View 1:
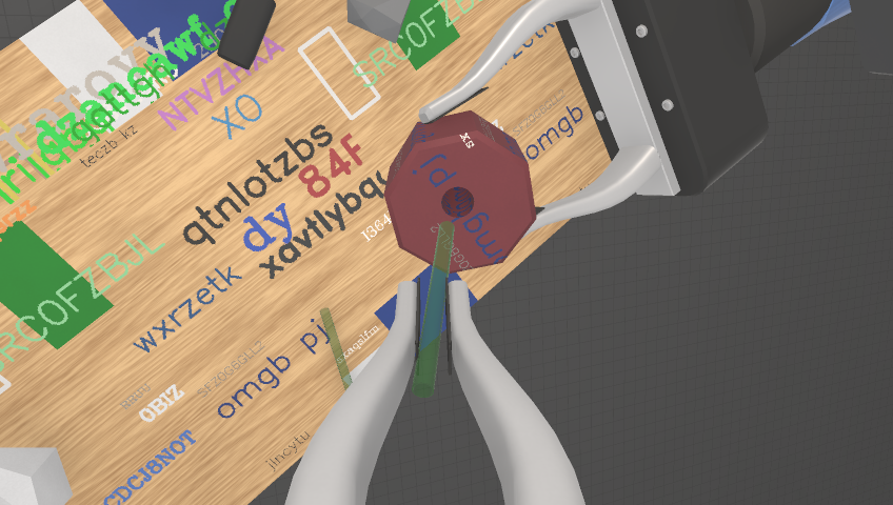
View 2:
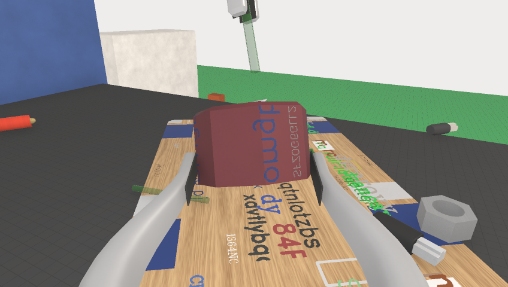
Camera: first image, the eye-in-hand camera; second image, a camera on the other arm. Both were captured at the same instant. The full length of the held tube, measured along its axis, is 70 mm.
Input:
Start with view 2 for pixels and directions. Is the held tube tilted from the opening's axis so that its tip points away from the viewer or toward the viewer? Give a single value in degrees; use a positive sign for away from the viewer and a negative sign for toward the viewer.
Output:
-9.0
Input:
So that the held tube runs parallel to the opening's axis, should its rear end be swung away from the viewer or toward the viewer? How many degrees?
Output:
Toward, 9.0°
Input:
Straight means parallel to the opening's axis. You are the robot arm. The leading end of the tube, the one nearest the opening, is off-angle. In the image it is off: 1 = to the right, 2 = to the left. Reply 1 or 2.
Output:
1
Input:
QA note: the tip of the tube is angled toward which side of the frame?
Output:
Right
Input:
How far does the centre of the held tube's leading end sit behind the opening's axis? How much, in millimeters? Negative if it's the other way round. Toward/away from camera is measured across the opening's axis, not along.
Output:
4.5
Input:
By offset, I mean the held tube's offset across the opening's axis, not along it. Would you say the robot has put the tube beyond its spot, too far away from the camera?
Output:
Yes
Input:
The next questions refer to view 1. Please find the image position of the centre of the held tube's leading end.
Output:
(446, 227)
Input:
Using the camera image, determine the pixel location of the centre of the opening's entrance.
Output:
(457, 202)
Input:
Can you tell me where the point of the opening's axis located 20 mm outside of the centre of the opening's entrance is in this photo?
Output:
(460, 224)
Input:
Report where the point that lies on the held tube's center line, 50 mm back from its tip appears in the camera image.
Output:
(431, 330)
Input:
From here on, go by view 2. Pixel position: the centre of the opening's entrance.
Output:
(256, 109)
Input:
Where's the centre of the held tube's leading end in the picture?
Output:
(255, 71)
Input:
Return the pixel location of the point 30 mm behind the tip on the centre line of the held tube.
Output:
(246, 19)
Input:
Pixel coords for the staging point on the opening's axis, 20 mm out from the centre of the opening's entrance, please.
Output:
(253, 69)
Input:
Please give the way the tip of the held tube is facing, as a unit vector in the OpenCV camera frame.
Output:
[0.15, 0.97, -0.17]
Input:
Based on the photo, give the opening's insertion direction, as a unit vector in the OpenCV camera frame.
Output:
[0.08, 1.00, -0.01]
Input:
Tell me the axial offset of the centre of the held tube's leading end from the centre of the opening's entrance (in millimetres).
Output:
20.3 mm
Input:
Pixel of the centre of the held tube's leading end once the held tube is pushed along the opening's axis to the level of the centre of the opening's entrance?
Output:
(258, 109)
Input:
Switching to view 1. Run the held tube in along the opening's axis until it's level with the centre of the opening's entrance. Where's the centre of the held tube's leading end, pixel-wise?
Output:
(445, 205)
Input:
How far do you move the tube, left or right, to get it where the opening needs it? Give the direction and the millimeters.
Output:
4.6 mm right
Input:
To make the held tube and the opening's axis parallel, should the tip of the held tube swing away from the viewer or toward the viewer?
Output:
Away
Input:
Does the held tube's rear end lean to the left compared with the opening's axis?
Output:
Yes
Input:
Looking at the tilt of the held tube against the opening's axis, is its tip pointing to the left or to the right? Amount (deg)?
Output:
Right, 6.9°
